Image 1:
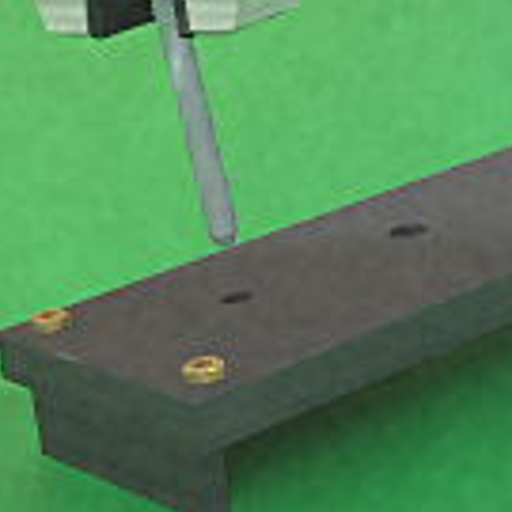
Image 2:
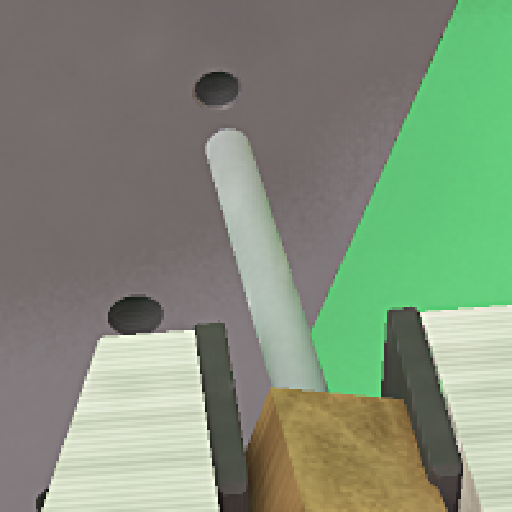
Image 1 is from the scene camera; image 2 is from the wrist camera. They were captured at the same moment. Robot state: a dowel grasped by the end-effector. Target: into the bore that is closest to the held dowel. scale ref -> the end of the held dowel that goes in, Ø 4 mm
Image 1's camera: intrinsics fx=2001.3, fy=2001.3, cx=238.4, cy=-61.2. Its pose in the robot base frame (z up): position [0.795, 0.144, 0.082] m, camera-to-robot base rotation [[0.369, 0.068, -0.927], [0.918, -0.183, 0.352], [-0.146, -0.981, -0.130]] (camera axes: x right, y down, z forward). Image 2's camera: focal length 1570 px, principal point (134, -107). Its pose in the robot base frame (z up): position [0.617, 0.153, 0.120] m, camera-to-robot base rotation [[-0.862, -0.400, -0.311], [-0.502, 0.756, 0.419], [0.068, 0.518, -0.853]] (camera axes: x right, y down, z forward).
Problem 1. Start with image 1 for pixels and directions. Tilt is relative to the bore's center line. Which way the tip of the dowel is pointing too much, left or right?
It points too much to the right.
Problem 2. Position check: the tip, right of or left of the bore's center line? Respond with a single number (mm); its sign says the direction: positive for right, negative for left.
-0.1
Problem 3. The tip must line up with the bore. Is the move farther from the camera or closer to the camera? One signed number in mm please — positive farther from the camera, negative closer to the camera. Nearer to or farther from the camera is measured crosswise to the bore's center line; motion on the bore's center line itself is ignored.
+0.6
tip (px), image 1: (227, 249)
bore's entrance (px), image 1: (236, 296)
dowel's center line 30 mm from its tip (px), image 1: (173, 28)
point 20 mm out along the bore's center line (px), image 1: (213, 148)
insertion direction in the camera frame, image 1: [0.15, 0.98, 0.13]
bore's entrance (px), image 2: (217, 91)
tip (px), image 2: (222, 131)
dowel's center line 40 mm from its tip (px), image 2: (325, 473)
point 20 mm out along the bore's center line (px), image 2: (244, 238)
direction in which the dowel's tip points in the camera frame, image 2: [-0.13, -0.46, 0.88]
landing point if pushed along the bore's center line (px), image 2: (214, 87)
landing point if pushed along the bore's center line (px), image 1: (235, 298)
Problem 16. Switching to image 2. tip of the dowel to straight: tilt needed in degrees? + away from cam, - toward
-2.7°
